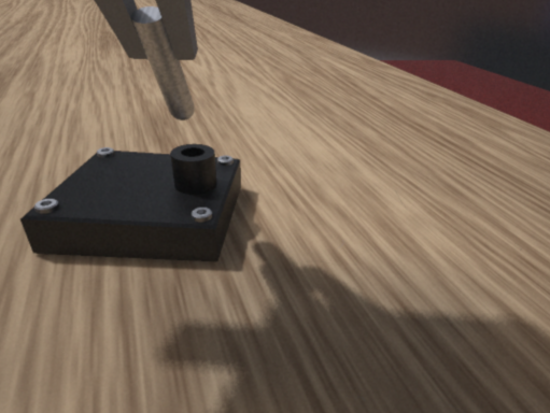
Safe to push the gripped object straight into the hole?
No. Tilt the gripped object's top 10.7° to the right and 21.7° further from the camera, pivoting on its lower end. Shift the gripped object 1.4 mm to the right and 4.4 mm further from the camera. Then push it straight in.
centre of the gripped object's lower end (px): (184, 116)
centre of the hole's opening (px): (192, 152)
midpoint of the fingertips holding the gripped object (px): (164, 55)
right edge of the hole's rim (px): (204, 151)
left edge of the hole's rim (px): (180, 152)
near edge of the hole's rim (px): (193, 156)
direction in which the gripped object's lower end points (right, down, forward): [-0.03, 0.57, 0.82]

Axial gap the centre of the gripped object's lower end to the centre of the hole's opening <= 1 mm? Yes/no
no
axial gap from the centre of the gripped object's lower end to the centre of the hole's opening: 14.8 mm
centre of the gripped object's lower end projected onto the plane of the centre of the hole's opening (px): (189, 157)
